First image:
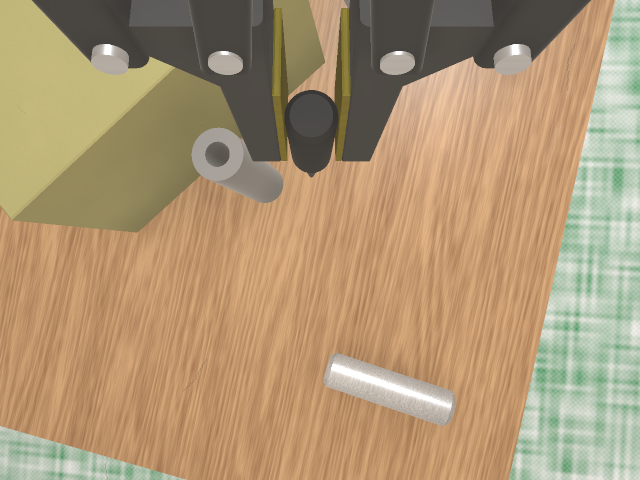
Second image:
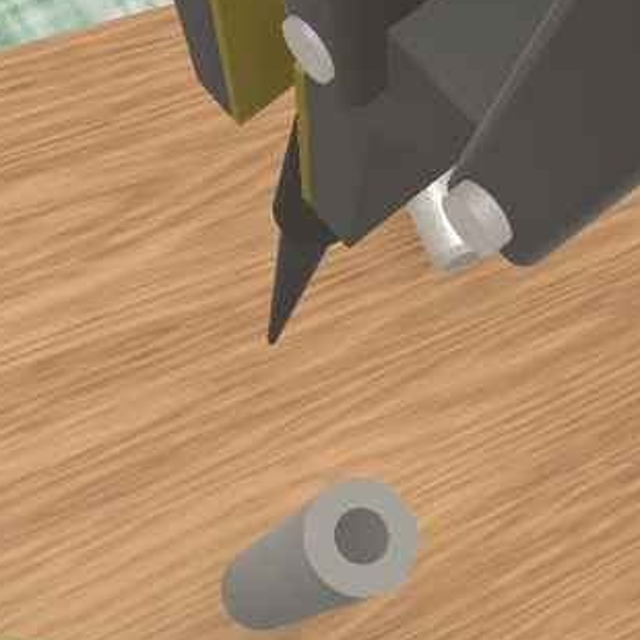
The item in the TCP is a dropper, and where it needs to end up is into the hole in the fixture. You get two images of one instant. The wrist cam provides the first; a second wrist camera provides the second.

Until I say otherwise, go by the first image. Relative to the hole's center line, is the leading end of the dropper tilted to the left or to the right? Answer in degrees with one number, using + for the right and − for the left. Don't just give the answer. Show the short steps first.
Leading end at (311, 175)
50 mm back along its center line: (311, 142)
If it were straight, that would be at (283, 140)
The difference has a component of 28.0 px to the right
At about 4.47 px/mm, that's 28.0 / 4.47 = 6.3 mm
Its tail end leans asin(6.3 / 50) = 7° that way, so its leading end points to the left
Answer: -7

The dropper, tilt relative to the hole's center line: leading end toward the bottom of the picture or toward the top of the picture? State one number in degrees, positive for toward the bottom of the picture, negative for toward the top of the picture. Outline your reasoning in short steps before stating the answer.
Leading end at (311, 175)
50 mm back along its center line: (311, 142)
If it were straight, that would be at (283, 140)
The difference has a component of 1.8 px toward the bottom of the picture
At about 4.51 px/mm, that's 1.8 / 4.51 = 0.4 mm
Its tail end leans asin(0.4 / 50) = 0° that way
Answer: 0

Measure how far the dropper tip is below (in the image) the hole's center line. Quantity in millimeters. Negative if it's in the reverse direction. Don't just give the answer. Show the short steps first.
Leading end at (311, 175), hole at (217, 154)
Gap along the axis ≈ 0.2 mm
Pushed straight in, it lands at (311, 175)
Its miss has a component of 23.2 px toward the bottom of the picture
Scale that way ≈ 3.1 px/mm
Offset = 23.2 / 3.1 = 7.5 mm
Answer: 7.5

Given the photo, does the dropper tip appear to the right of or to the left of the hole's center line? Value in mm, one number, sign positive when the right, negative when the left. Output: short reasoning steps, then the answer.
Leading end at (311, 175), hole at (217, 154)
Gap along the axis ≈ 0.2 mm
Pushed straight in, it lands at (311, 175)
Its miss has a component of 94.1 px to the right
Scale that way ≈ 3.06 px/mm
Offset = 94.1 / 3.06 = 30.8 mm
Answer: 30.8
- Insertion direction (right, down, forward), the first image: [0.13, 0.02, 0.99]
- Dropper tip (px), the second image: (271, 340)
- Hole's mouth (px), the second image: (361, 536)
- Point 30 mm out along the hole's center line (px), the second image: (433, 498)
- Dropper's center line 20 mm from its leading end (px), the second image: (292, 277)
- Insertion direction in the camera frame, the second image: [-0.26, 0.30, 0.92]
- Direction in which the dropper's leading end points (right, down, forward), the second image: [-0.19, 0.40, 0.90]
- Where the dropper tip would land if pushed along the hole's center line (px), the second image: (271, 340)

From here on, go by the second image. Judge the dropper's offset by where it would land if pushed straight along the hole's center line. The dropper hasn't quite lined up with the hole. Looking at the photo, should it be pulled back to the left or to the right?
It should be pulled back to the right.

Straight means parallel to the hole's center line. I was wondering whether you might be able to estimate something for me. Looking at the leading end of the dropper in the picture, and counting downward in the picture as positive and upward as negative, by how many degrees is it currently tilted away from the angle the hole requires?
+6°

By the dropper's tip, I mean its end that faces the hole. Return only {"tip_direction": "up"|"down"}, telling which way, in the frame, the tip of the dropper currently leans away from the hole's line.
{"tip_direction": "down"}
